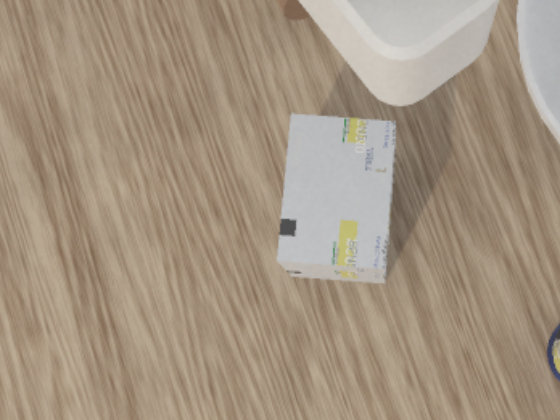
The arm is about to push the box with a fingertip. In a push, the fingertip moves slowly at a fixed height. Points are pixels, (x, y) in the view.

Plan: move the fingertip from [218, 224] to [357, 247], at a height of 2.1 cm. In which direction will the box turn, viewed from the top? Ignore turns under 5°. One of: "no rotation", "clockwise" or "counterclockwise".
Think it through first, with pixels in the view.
In the view, it goes mostly right.
The center of mass is at [340, 203].
The push's line passes below the center of mass.
Pushing right, below the center of mass, turns it counterclockwise.
Answer: counterclockwise
